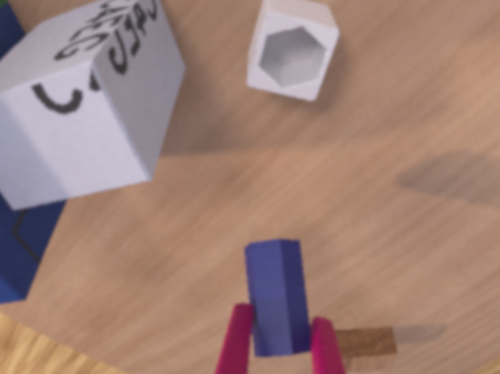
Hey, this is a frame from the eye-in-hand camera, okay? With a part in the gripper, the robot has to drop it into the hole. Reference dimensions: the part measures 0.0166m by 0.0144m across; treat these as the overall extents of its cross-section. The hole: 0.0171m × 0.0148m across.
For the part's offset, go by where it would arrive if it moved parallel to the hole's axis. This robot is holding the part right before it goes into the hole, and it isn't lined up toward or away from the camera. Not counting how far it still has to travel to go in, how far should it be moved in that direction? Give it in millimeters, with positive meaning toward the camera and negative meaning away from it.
+51.3 mm

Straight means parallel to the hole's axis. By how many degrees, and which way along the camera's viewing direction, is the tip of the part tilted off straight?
33° toward the camera

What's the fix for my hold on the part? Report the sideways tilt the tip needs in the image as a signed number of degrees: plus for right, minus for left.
2°

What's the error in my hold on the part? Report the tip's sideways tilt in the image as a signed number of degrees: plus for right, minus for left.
-2°

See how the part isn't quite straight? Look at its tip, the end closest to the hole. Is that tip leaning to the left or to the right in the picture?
Left

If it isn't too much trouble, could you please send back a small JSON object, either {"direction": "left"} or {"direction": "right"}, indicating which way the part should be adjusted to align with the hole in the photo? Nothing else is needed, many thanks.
{"direction": "right"}

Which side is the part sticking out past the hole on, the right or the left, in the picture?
left
